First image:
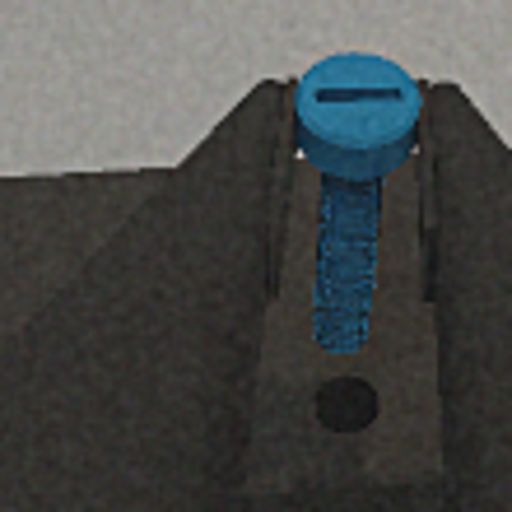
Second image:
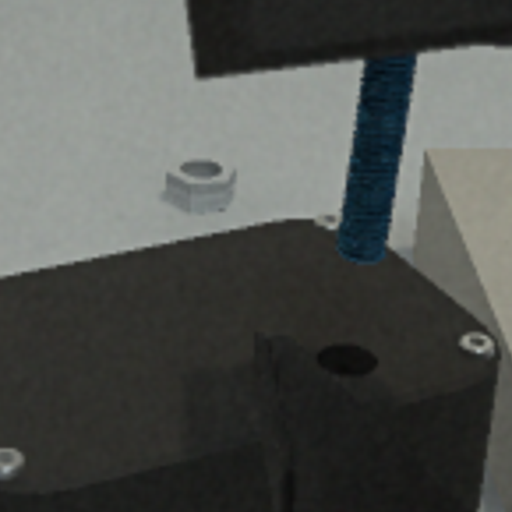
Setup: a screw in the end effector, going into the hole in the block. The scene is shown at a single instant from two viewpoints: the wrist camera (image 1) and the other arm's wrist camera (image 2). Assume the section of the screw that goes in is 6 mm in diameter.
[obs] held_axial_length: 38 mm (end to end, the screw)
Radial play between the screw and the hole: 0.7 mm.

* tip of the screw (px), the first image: (341, 331)
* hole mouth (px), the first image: (346, 404)
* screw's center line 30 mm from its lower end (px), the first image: (354, 148)
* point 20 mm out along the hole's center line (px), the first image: (345, 295)
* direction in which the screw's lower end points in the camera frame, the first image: [-0.05, 0.71, 0.71]
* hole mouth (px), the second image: (347, 359)
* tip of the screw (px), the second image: (360, 252)
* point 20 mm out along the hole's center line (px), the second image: (361, 214)
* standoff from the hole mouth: 15.8 mm
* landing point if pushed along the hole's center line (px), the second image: (349, 367)
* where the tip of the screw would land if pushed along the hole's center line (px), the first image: (342, 416)

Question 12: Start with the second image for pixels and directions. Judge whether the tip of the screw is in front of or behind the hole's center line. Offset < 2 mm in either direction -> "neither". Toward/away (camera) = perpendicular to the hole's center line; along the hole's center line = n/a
neither
